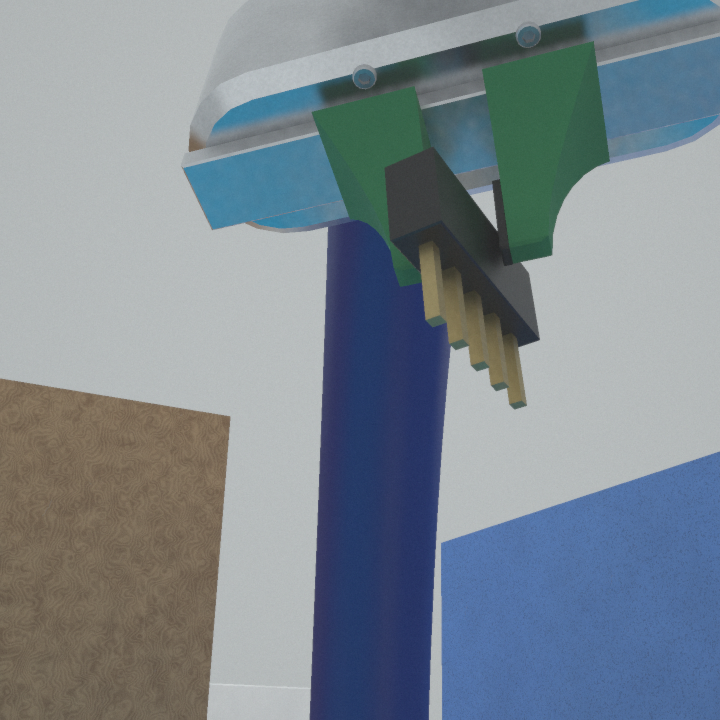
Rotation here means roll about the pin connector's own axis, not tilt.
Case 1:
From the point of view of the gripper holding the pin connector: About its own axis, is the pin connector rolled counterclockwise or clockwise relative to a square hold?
clockwise

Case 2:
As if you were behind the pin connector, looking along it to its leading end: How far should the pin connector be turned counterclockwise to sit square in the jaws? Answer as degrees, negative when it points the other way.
14.1

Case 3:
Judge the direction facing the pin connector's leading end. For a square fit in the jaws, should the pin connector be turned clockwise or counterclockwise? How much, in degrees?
clockwise, 14.1°

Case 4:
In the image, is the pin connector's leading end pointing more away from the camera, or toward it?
toward
